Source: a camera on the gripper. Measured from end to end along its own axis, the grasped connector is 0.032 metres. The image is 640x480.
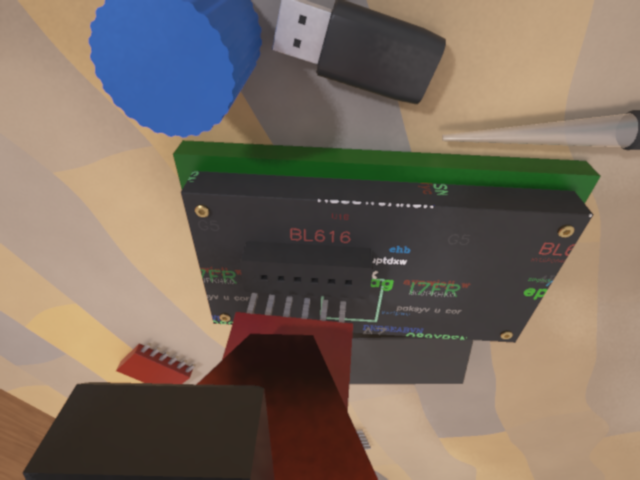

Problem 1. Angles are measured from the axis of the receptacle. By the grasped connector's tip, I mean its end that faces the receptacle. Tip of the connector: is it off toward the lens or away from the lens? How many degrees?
Toward the lens, 8°
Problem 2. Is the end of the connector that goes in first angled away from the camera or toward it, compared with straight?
toward
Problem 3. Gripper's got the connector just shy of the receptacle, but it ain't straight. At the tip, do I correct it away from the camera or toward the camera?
Away
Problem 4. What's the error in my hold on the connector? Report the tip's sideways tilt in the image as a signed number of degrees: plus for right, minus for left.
2°
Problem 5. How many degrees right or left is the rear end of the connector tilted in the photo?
2° left.
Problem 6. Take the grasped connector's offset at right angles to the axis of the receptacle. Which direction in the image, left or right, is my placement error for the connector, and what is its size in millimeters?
Left, 2 mm
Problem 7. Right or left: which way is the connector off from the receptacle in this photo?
It's off to the left.
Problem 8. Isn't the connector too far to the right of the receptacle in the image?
No
